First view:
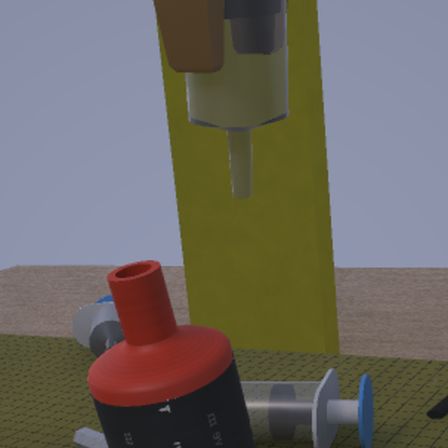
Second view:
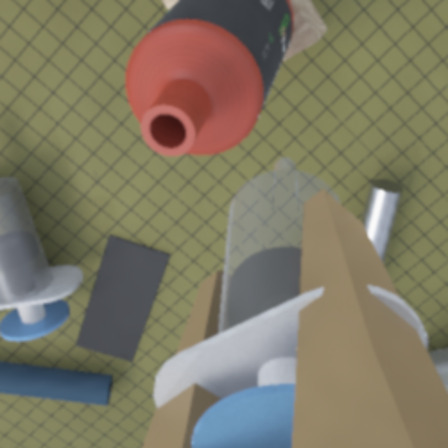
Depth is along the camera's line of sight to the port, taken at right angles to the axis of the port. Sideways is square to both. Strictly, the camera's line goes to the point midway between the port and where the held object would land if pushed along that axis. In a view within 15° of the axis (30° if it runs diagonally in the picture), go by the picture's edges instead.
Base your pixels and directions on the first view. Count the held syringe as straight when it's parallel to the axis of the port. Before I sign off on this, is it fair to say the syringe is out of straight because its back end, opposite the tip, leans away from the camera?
No
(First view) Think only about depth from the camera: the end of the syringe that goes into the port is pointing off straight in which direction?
Away from the camera
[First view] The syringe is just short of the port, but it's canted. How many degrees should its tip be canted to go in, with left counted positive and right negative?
-9°
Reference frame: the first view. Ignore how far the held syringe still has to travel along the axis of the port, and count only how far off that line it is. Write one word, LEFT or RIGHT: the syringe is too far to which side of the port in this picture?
RIGHT
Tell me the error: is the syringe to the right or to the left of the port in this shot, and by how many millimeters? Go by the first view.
To the right, 31 millimeters
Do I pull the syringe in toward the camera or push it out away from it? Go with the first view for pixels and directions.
Pull it in toward the camera, 3 mm.
